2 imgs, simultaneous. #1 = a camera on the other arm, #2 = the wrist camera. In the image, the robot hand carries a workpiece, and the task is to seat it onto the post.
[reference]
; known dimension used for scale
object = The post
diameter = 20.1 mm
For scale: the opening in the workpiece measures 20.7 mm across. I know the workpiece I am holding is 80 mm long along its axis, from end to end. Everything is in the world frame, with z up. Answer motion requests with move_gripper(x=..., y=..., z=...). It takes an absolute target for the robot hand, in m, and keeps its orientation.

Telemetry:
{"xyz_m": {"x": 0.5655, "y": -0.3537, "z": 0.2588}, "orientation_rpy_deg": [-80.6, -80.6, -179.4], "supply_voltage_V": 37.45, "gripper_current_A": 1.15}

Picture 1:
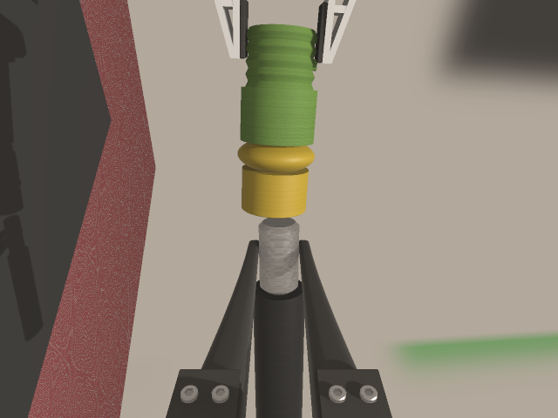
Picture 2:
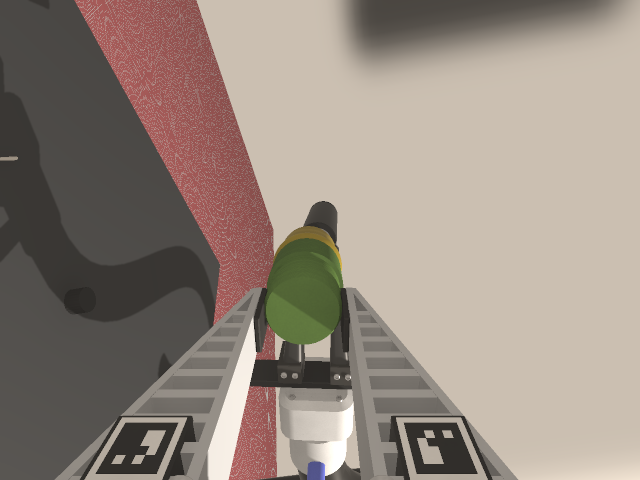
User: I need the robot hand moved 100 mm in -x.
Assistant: move_gripper(x=0.4655, y=-0.3537, z=0.2588)
